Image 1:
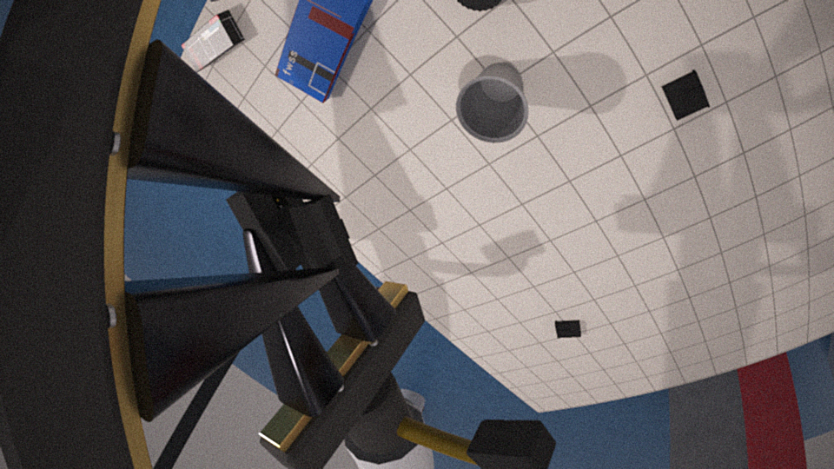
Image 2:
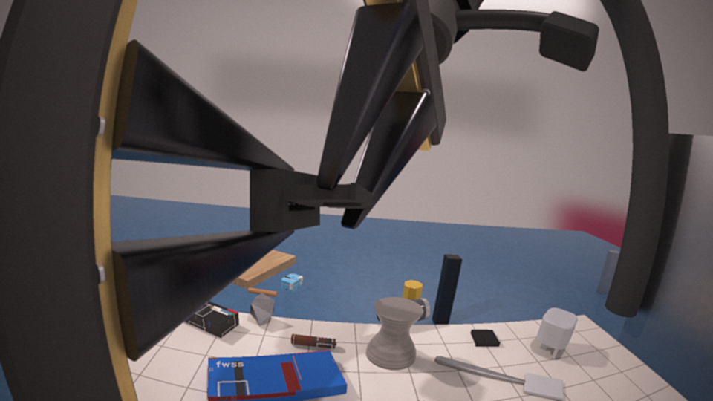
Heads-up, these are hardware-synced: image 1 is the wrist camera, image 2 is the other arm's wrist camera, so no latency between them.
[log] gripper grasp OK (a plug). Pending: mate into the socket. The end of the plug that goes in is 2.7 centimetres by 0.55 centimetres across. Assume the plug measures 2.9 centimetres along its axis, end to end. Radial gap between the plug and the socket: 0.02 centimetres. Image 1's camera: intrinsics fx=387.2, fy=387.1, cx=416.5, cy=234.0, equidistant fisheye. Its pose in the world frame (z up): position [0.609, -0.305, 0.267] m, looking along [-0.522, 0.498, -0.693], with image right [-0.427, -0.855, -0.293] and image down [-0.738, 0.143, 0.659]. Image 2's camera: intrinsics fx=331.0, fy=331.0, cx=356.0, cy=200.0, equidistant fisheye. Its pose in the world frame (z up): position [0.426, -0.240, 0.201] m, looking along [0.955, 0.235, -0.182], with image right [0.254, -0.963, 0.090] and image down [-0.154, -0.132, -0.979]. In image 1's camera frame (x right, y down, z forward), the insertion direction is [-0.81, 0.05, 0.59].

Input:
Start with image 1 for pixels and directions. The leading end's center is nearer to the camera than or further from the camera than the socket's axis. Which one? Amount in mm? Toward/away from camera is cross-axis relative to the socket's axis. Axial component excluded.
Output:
further, 0.3 mm
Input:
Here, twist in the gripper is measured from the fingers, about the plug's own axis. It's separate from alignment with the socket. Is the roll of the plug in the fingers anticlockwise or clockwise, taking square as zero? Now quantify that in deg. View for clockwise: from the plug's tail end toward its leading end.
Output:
anticlockwise, 28 degrees
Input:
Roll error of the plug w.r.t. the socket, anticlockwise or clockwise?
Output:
clockwise
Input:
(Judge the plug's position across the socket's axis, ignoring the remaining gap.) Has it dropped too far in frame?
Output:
Yes
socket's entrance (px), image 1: [291, 221]
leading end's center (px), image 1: [294, 237]
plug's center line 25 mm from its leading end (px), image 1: [333, 234]
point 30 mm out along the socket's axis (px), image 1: [339, 215]
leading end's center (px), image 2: [297, 196]
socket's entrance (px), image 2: [302, 203]
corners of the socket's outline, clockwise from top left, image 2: [288, 196], [314, 197], [314, 209], [288, 211]
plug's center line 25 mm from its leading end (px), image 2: [356, 196]
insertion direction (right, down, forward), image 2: [-0.97, 0.00, 0.26]
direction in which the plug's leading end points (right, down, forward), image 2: [-0.97, 0.00, 0.25]
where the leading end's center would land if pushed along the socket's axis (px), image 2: [296, 196]
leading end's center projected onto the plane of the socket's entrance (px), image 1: [293, 237]
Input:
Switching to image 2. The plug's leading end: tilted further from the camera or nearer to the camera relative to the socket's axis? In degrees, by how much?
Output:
nearer, 1 degree
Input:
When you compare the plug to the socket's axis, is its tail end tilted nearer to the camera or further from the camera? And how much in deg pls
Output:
further, 1 degree
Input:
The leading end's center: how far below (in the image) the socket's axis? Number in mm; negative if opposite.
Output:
-3.0
